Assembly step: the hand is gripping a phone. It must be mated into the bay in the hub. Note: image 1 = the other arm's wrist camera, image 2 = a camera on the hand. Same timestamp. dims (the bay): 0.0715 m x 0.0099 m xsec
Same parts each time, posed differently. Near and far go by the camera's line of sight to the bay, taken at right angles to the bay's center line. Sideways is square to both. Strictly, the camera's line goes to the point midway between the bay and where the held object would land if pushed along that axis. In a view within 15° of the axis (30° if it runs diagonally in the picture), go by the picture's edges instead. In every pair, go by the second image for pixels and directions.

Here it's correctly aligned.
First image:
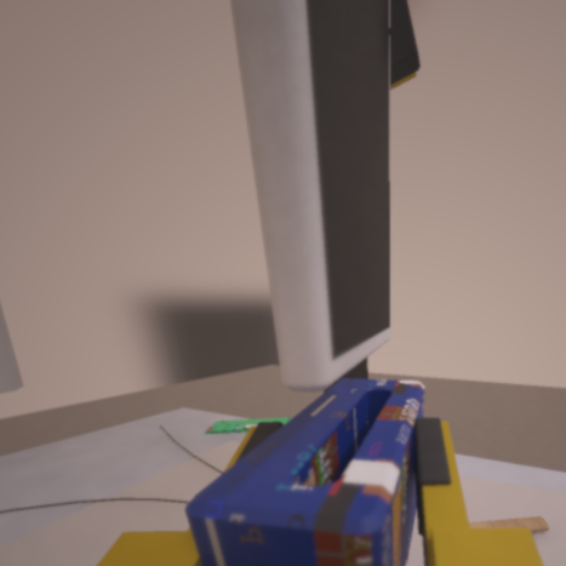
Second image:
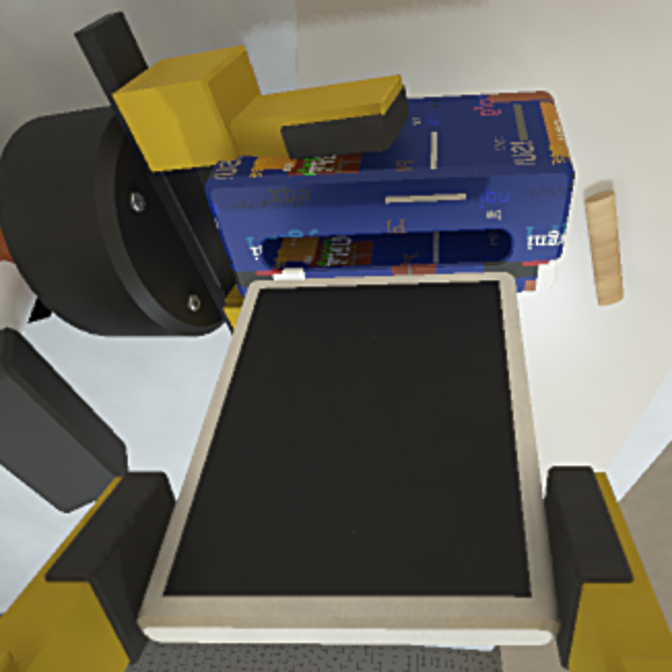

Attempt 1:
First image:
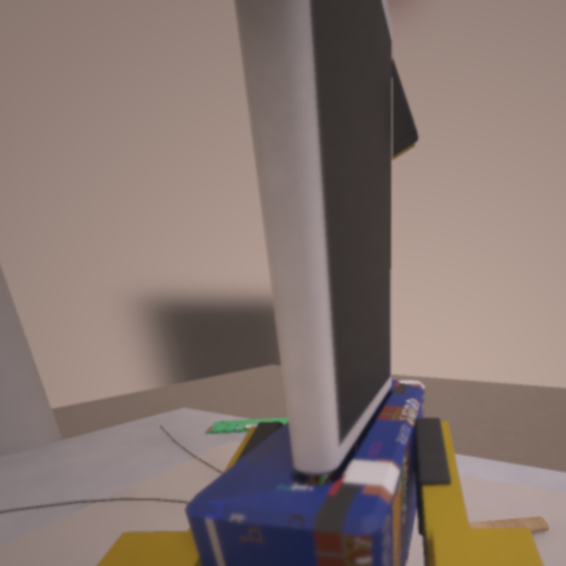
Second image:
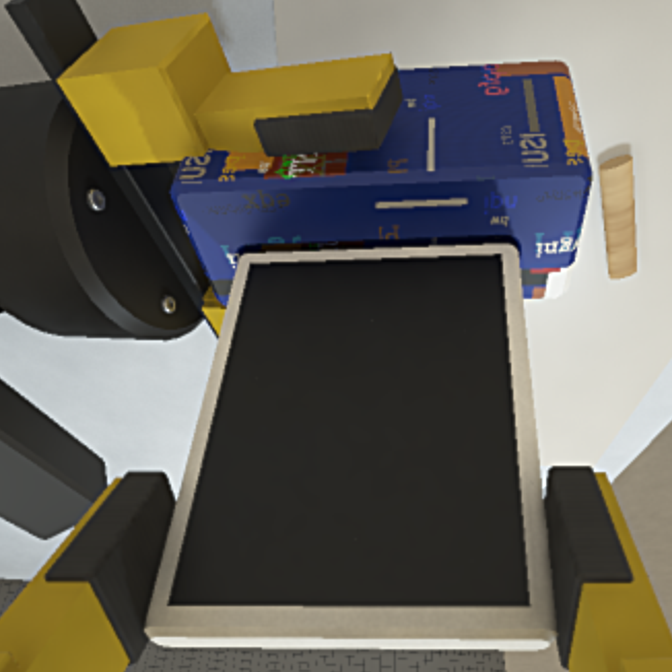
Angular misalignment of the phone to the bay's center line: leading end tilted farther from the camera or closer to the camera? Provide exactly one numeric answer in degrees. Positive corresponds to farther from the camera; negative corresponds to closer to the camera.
0

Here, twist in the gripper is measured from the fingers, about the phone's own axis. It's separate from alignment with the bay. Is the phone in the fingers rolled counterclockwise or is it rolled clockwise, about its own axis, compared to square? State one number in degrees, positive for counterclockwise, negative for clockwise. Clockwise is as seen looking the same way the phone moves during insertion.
0

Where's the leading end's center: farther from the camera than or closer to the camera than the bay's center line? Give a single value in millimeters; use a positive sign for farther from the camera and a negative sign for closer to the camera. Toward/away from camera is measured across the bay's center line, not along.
-0.1

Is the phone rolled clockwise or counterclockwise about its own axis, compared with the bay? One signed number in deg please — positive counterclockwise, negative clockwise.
0

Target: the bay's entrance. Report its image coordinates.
(376, 258)

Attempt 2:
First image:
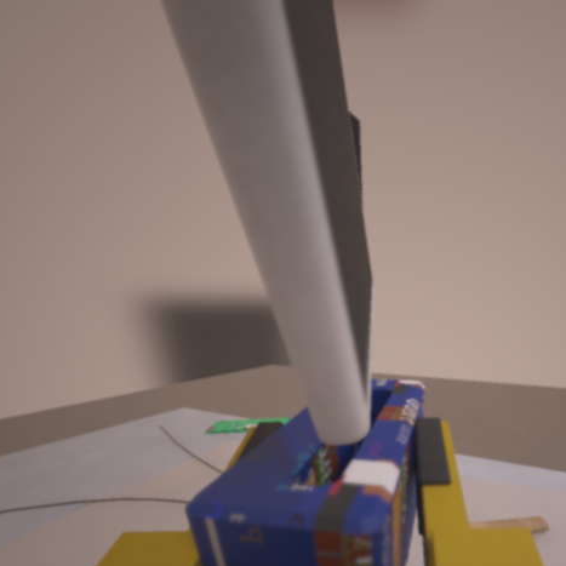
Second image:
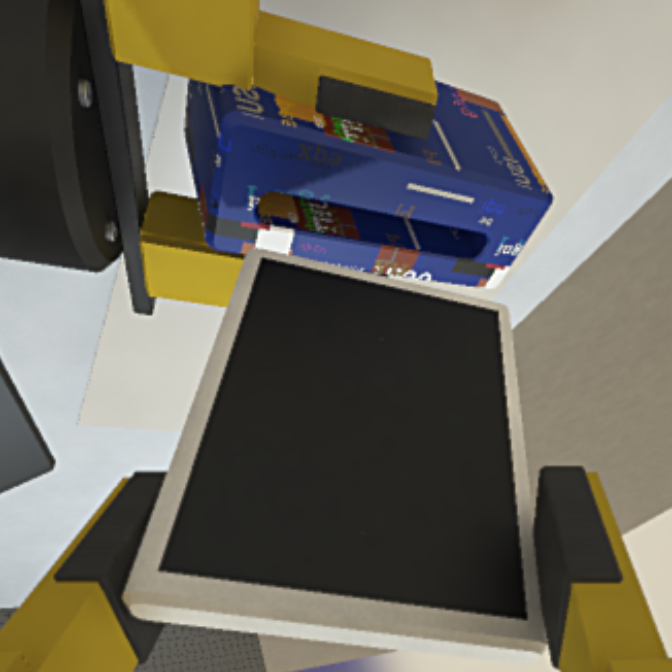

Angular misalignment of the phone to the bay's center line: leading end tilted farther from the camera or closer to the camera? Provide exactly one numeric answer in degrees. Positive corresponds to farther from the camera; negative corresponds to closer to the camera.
16

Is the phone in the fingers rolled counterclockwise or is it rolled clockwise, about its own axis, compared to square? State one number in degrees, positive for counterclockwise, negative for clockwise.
-17

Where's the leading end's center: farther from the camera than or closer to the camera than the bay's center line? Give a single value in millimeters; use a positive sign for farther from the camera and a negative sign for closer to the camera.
-2.1

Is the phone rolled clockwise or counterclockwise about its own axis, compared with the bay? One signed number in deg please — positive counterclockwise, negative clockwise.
10

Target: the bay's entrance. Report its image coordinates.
(383, 231)

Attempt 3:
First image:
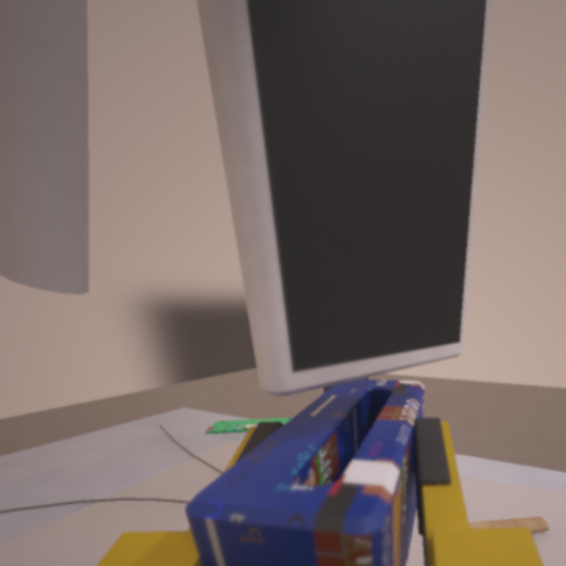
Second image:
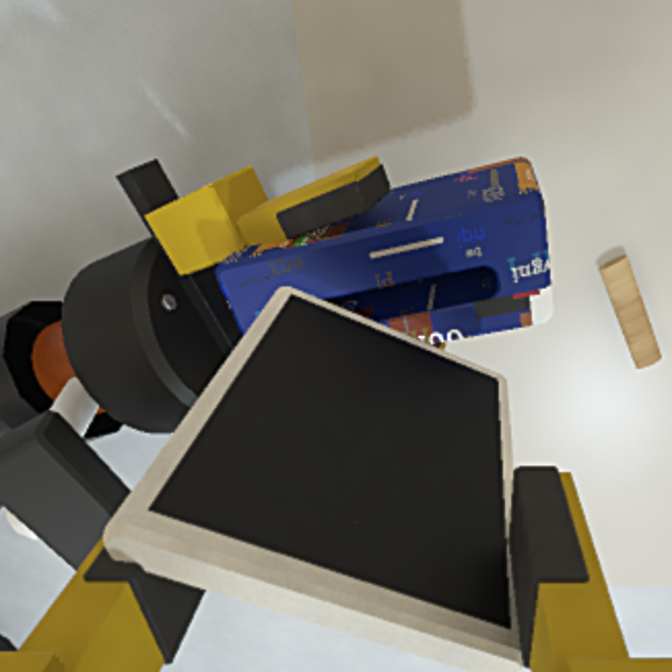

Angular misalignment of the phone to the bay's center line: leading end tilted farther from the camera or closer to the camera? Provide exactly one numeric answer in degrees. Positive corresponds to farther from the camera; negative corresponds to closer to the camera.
0

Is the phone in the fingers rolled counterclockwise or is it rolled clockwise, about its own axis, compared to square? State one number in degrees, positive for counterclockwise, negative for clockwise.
-24

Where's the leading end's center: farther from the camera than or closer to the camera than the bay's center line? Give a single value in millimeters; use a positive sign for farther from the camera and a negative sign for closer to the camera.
3.5

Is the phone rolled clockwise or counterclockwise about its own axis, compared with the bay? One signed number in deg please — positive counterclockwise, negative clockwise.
-35

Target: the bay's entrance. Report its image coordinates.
(378, 305)

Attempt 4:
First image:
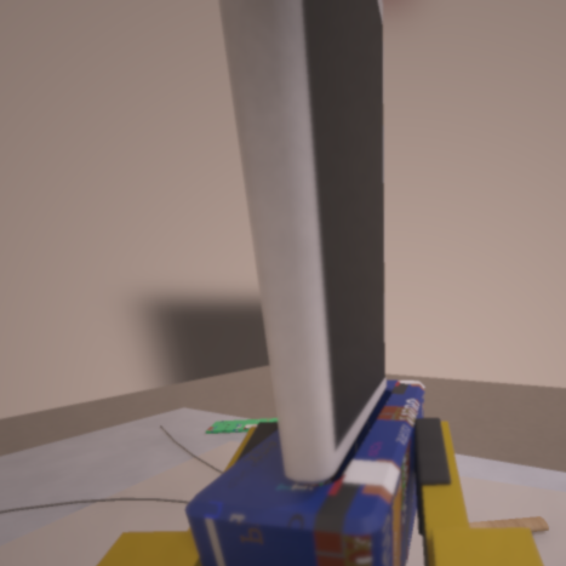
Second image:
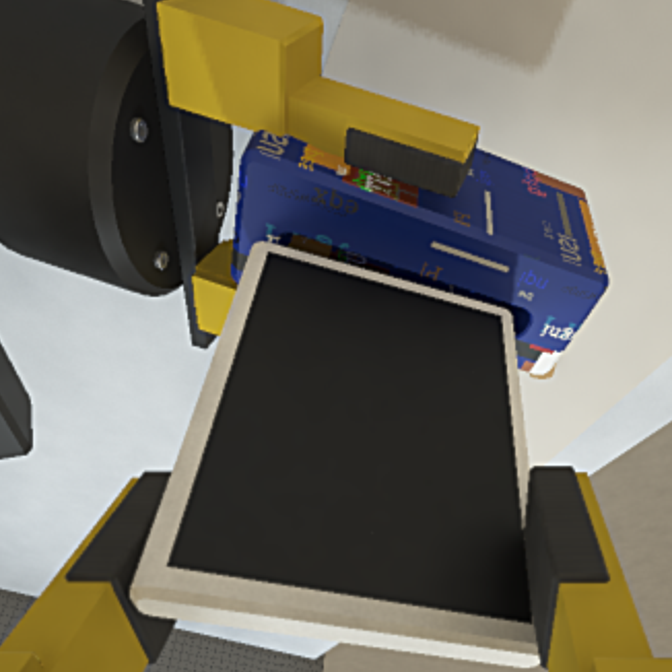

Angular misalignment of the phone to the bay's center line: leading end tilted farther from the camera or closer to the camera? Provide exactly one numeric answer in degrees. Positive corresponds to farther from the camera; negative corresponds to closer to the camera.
0

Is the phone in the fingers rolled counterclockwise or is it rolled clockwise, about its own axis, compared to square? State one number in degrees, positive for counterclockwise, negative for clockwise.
-20

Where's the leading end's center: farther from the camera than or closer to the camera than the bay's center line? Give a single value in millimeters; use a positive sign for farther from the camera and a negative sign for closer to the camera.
-1.1

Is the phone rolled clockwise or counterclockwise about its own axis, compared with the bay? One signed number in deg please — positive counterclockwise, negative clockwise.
2

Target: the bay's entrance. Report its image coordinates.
(408, 289)

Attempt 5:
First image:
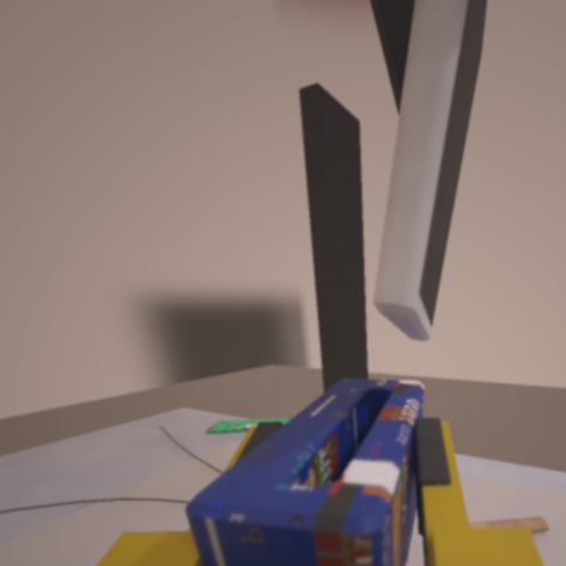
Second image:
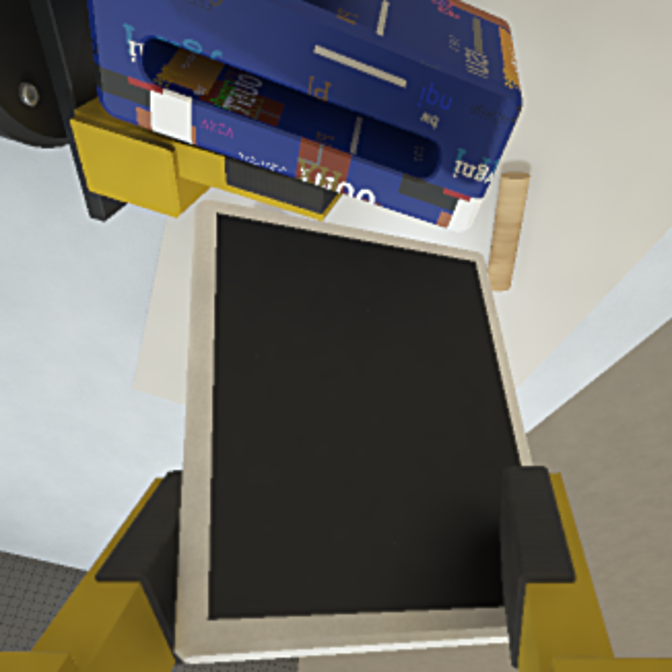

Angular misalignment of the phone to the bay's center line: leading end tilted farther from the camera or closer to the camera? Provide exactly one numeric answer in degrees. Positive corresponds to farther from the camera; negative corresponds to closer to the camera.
-7

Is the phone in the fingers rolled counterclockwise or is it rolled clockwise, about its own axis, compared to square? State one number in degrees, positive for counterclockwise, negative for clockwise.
-23

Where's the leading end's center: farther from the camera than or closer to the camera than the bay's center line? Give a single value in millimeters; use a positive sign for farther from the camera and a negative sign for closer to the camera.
11.7

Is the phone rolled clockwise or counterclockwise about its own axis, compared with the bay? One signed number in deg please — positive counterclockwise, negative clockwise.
-1

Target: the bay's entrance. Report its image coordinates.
(297, 115)
